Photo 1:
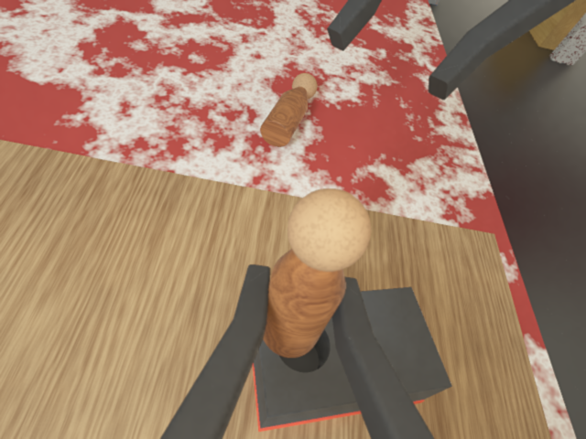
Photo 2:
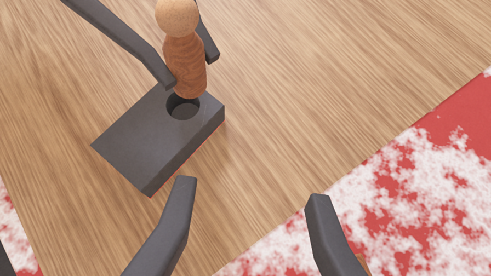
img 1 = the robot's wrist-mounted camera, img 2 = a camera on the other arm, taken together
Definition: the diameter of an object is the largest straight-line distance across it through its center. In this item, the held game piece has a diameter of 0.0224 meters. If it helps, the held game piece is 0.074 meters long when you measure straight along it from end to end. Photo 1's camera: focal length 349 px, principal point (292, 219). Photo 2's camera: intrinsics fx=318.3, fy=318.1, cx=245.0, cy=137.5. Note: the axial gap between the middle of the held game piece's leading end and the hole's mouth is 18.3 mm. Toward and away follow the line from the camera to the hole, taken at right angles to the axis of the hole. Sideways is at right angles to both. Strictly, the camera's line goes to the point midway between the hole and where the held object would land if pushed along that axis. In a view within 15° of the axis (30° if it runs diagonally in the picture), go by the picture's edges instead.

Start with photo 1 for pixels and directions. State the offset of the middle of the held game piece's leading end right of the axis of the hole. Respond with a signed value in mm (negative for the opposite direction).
-8

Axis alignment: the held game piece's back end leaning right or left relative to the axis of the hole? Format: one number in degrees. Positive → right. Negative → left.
-0.8

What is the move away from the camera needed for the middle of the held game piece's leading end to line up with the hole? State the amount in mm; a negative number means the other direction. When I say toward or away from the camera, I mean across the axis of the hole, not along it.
+5
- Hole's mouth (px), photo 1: (303, 343)
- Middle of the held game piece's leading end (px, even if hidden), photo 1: (289, 328)
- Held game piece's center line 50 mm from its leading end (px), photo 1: (316, 259)
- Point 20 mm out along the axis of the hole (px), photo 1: (313, 326)
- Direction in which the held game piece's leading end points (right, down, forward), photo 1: [-0.15, 0.61, 0.77]
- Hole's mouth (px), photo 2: (183, 104)
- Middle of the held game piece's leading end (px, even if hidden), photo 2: (189, 83)
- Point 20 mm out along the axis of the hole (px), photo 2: (179, 91)
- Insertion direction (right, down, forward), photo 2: [-0.06, 0.33, 0.94]
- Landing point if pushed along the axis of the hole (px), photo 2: (192, 96)
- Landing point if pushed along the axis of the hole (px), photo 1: (282, 344)

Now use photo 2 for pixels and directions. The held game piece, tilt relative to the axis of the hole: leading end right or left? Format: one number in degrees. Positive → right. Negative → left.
-0.8
